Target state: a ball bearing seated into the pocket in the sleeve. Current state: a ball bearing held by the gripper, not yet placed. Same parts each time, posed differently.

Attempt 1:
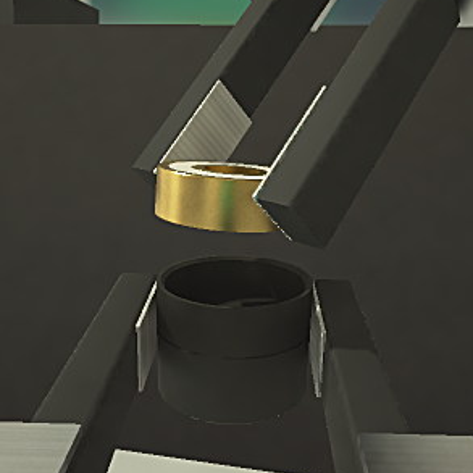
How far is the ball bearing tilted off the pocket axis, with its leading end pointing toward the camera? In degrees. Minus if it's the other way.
2
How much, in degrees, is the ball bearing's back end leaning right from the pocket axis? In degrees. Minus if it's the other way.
3
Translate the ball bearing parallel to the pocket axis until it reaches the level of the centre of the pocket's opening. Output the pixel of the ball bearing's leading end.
(226, 280)
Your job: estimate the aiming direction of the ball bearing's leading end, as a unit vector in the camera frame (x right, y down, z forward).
[-0.08, 0.97, 0.24]
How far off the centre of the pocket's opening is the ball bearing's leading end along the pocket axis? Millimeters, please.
20.4 mm

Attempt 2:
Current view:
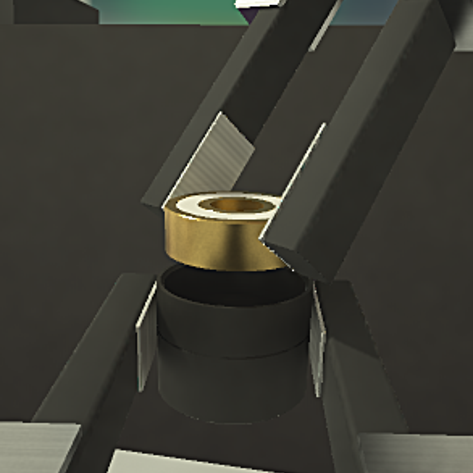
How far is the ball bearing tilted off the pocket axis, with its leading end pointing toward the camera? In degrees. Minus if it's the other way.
0
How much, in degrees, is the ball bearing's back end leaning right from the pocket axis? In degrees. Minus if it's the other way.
0
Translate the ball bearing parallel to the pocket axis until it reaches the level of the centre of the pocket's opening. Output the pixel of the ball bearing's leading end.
(235, 278)
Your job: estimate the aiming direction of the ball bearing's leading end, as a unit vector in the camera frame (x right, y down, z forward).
[-0.04, 0.96, 0.29]
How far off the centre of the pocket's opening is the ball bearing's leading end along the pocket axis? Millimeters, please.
9.7 mm

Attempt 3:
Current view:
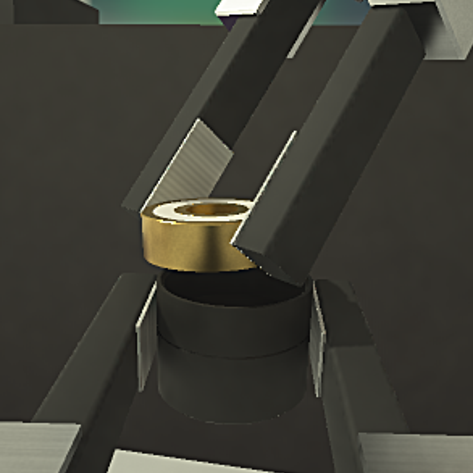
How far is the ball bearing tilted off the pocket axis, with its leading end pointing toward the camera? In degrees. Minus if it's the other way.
2
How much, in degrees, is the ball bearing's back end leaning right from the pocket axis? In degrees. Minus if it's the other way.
-2
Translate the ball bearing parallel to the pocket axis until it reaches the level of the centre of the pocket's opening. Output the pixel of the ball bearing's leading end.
(212, 273)
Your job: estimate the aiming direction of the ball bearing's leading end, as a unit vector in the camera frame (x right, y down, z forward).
[0.00, 0.97, 0.25]
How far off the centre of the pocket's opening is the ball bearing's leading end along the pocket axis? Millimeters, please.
7.1 mm

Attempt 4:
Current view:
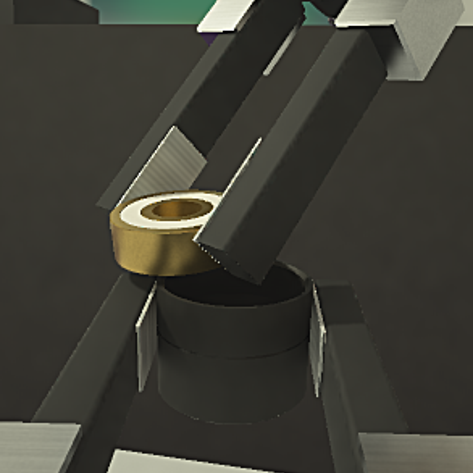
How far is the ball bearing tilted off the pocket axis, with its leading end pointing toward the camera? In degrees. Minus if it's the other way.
-5
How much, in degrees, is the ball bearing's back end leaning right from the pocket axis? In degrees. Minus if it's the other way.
-5
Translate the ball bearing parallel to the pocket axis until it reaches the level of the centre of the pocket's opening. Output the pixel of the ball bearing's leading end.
(181, 263)
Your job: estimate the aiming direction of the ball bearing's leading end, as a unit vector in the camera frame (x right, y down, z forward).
[0.04, 0.92, 0.38]
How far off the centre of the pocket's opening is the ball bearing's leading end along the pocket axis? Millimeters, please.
5.1 mm

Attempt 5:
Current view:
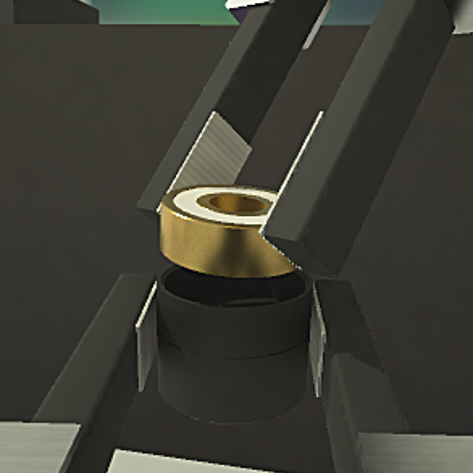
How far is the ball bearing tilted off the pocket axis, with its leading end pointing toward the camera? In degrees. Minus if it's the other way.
-4
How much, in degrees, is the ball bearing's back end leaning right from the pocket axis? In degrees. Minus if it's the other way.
3
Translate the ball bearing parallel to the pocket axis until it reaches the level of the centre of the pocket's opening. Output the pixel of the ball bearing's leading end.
(232, 286)
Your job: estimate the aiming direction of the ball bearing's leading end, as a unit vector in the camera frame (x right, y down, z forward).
[-0.10, 0.93, 0.34]
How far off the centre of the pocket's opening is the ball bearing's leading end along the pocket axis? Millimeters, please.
11.9 mm

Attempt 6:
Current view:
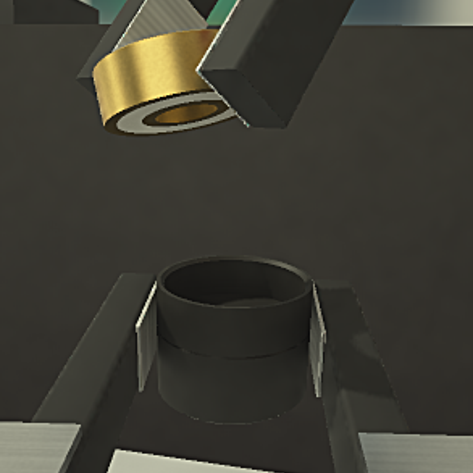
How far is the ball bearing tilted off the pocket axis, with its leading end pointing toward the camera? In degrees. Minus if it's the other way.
17
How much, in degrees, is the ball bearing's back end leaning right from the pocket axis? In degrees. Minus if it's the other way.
-13
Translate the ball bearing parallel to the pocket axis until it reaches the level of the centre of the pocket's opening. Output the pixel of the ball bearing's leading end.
(186, 294)
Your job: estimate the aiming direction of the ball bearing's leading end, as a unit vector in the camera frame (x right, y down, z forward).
[0.21, 0.98, 0.01]
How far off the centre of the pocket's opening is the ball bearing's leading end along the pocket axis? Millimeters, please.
50.1 mm

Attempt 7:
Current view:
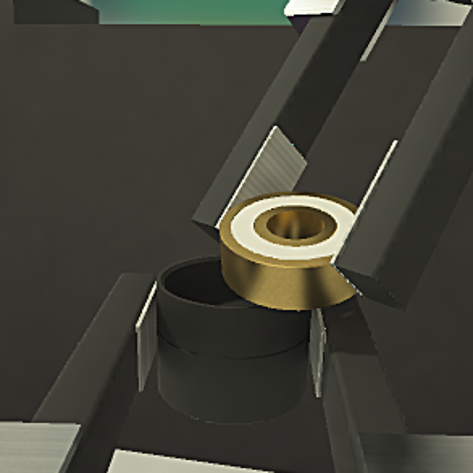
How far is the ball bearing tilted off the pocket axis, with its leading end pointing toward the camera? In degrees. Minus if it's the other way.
-15
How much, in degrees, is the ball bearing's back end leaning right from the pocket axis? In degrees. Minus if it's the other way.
-3
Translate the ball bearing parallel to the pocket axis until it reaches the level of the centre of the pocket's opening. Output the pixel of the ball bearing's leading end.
(293, 290)
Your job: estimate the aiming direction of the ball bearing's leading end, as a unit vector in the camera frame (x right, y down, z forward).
[0.02, 0.85, 0.53]
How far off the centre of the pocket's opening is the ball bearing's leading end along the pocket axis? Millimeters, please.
7.8 mm

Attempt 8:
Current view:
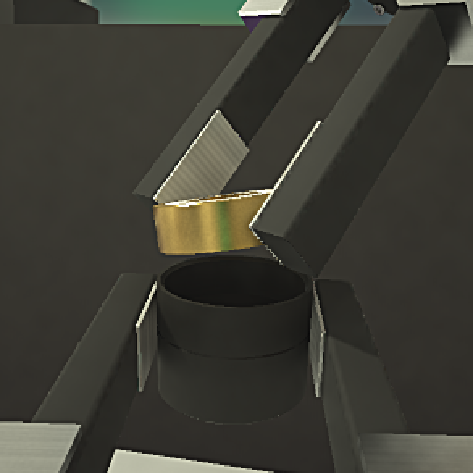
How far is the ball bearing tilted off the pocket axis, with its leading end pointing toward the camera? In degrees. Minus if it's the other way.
9
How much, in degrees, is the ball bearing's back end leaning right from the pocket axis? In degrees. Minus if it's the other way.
-9
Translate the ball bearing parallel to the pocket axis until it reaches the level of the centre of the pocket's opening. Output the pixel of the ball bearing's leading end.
(228, 277)
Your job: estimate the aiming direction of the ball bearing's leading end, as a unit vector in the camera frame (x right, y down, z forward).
[0.12, 0.98, 0.13]
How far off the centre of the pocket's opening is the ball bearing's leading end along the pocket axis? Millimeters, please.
11.7 mm
